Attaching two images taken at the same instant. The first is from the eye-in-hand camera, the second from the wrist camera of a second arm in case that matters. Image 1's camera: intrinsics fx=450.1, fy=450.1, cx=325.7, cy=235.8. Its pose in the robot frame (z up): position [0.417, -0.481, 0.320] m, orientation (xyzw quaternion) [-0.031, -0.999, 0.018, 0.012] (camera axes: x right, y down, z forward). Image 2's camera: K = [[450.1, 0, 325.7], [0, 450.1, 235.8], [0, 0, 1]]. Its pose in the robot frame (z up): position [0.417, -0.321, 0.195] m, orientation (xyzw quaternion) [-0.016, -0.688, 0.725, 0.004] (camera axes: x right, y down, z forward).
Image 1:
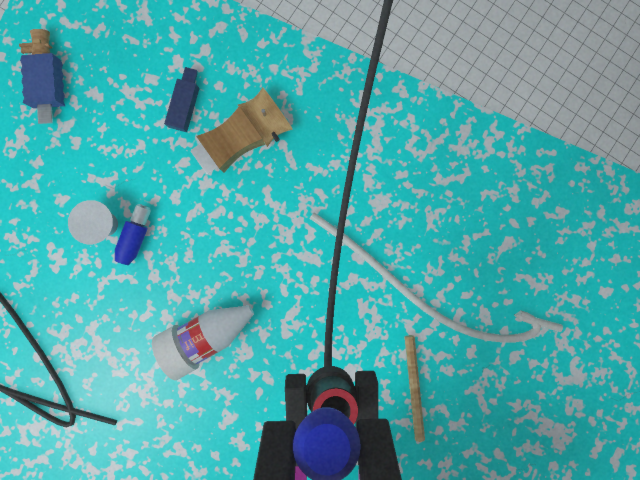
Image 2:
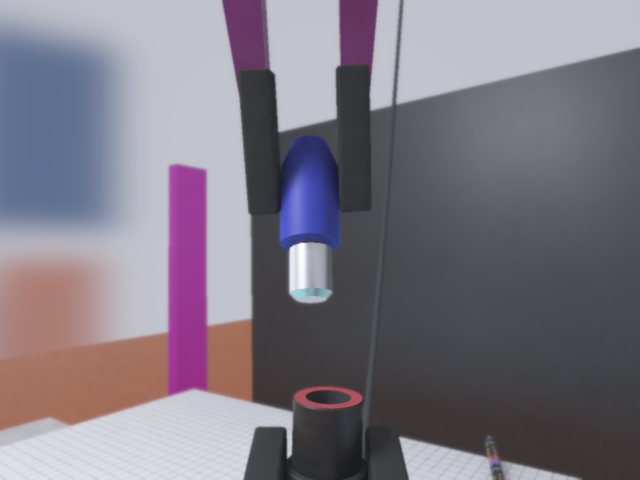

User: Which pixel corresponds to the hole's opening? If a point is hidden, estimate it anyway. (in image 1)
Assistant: (335, 411)
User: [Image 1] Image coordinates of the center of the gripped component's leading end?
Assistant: (326, 433)
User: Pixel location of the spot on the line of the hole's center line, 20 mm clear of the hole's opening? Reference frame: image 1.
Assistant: (341, 435)
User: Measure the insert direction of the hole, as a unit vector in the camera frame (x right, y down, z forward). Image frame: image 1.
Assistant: [-0.07, 0.03, 1.00]
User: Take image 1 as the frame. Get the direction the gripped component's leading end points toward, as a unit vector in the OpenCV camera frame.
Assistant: [0.00, 0.33, 0.94]
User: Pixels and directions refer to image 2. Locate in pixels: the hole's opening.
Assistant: (328, 396)
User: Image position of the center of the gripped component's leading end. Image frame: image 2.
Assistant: (311, 299)
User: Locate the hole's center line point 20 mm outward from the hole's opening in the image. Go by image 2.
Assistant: (330, 309)
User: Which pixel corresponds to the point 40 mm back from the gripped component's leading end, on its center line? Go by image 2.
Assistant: (309, 152)
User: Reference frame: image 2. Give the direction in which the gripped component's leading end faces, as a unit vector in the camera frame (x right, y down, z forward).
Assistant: [0.02, 0.94, -0.35]
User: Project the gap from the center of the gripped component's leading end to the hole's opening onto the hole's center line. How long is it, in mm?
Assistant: 22.0 mm
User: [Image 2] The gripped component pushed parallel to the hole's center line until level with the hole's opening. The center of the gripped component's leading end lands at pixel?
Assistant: (308, 394)
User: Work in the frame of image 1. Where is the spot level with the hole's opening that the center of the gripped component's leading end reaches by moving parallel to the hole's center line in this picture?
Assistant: (321, 407)
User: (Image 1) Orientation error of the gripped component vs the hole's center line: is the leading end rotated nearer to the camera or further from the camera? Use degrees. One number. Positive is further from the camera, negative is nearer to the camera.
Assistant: 18
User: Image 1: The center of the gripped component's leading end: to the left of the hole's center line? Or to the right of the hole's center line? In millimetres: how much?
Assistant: left, 4.3 mm
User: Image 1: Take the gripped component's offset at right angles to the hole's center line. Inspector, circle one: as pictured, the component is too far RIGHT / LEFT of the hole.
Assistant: Left
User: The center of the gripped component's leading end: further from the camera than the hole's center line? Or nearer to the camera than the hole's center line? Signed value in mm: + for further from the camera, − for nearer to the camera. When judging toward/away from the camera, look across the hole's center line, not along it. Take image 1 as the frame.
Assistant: -2.5
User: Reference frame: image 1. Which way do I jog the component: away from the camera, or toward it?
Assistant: away
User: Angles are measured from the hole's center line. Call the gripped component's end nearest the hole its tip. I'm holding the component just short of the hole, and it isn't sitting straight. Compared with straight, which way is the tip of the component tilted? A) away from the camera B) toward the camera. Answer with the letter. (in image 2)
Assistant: B
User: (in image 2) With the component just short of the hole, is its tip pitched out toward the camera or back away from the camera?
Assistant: Out toward the camera
